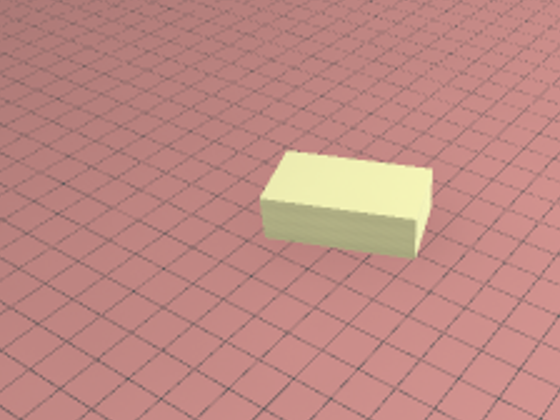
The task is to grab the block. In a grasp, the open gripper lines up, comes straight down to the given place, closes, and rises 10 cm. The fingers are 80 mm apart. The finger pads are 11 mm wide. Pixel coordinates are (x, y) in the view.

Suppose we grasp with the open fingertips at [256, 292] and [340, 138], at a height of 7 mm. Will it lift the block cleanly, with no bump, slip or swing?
Yes.
